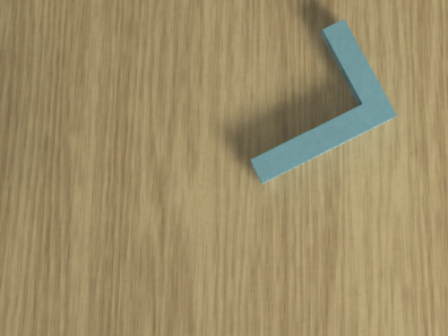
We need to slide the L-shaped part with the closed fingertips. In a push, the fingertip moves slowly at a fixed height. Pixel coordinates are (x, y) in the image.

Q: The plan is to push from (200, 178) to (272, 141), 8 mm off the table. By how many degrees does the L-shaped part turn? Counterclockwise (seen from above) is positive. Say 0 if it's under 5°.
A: 0
